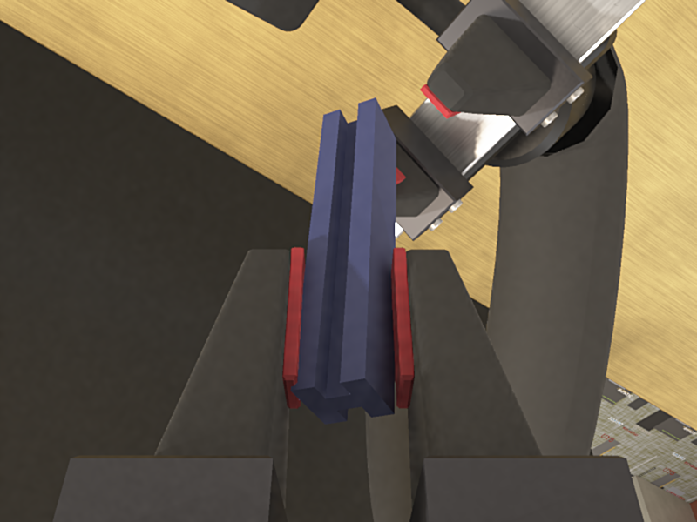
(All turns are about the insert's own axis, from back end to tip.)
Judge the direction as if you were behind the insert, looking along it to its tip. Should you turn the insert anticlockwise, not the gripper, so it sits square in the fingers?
no
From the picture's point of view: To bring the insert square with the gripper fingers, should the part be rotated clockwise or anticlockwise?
clockwise
